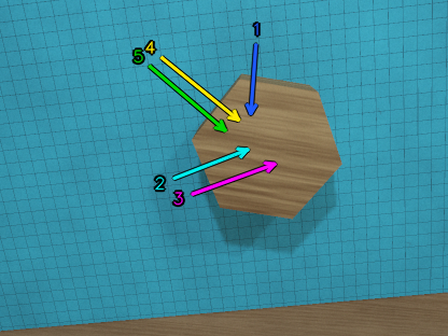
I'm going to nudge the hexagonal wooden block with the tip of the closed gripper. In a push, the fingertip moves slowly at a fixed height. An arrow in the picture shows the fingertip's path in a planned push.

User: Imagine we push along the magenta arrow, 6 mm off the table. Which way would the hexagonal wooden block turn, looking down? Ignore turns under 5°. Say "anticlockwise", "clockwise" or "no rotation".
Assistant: anticlockwise

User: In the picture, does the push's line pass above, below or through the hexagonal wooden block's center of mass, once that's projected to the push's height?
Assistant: Below it

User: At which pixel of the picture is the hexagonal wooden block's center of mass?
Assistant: (266, 144)

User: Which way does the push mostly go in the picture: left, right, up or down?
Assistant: right
